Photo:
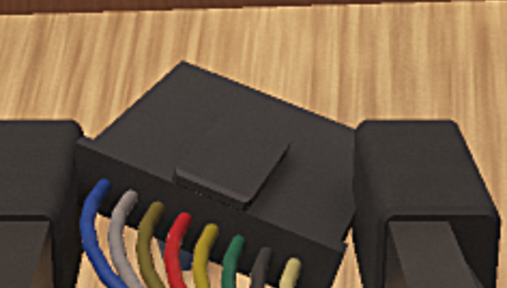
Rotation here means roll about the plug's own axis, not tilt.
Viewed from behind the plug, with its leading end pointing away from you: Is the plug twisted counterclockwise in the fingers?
no
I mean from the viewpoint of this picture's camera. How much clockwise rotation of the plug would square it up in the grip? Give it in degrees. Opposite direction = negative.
-18
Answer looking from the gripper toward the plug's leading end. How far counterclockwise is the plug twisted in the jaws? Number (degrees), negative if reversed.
-18
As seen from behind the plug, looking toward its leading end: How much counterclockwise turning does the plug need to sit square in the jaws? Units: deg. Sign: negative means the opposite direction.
18
